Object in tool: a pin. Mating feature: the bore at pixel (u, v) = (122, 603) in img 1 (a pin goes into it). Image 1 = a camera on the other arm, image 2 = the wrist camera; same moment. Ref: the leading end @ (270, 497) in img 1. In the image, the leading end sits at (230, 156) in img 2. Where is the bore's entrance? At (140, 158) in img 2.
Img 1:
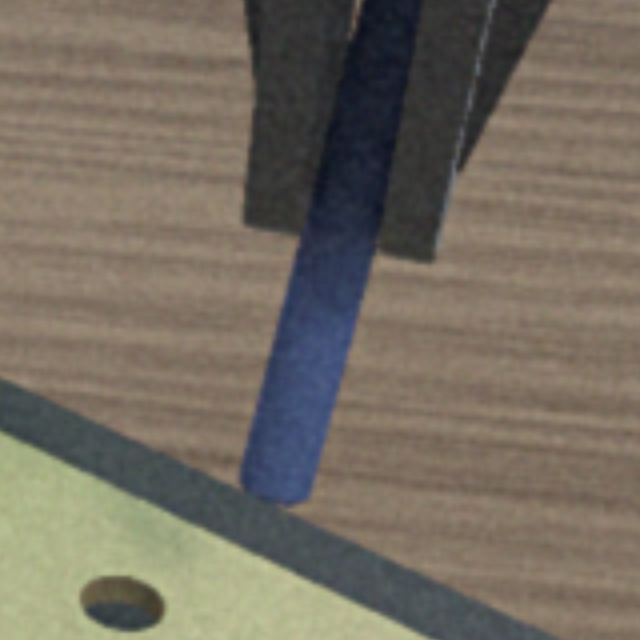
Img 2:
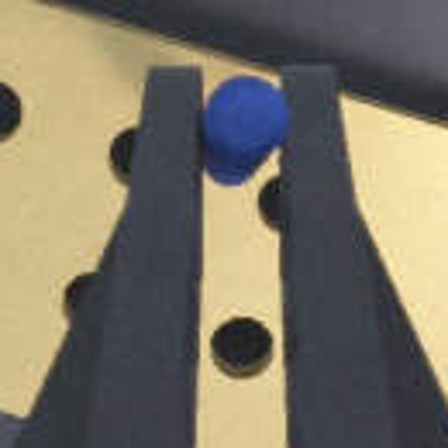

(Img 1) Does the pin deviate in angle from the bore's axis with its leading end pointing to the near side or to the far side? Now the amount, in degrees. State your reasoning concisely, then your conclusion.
If it were straight, the pin would be seen about 53° from end-on
It's seen about 76° from end-on
Its back end leans 76 - 53 = 23° to the far side, so its leading end points to the near side
=> Near side, 23°

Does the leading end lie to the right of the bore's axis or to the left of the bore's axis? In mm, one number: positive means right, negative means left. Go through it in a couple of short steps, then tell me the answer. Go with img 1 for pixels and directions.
Leading end at (270, 497), bore at (122, 603)
Gap along the axis ≈ 12.6 mm
Pushed straight in, it lands at (248, 603)
Its miss has a component of 124.2 px right
Scale that way ≈ 11.11 px/mm
Offset = 124.2 / 11.11 = 11.2 mm
=> +11.2
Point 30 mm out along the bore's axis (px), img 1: (167, 339)
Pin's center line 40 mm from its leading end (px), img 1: (385, 61)
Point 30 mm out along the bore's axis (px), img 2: (120, 266)
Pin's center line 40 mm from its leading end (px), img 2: (242, 126)
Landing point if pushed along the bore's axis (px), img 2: (229, 119)
